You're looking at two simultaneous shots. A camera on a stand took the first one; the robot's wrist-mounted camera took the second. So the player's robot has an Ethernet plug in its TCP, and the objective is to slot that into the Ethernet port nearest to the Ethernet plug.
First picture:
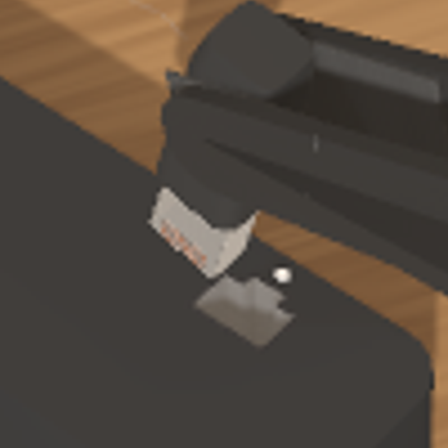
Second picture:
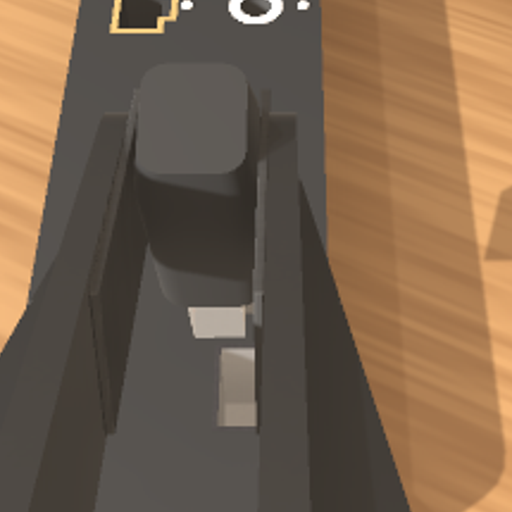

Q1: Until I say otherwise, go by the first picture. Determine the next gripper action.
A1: Tilt the Ethernet plug's tail end 11° to the left and 10° away from the viewer, pivoting on its tip. Move the Ethernet plug 6.3 mm to the right and 1.4 mm toward the viewer. Then slide it straight in.
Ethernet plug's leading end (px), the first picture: (196, 239)
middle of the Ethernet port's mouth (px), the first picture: (243, 311)
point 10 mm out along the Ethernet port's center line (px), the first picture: (242, 263)
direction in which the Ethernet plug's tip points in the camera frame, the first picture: [-0.09, 0.63, 0.77]
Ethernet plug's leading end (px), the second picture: (221, 296)
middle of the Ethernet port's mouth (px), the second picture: (245, 386)
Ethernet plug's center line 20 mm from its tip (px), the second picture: (211, 235)
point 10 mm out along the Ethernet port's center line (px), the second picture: (243, 346)
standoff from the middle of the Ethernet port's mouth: 13.4 mm
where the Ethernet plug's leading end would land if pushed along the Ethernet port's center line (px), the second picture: (225, 351)
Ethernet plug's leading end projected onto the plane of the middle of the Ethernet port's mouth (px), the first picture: (197, 303)
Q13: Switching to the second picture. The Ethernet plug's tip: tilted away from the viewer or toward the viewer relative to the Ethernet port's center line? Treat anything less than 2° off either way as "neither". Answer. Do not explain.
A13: away
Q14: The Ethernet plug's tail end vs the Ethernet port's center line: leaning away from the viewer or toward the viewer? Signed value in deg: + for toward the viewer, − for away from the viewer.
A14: +15
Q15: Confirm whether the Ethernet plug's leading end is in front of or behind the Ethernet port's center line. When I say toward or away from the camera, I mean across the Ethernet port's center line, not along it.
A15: behind
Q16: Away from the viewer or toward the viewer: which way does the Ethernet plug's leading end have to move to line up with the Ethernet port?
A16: toward
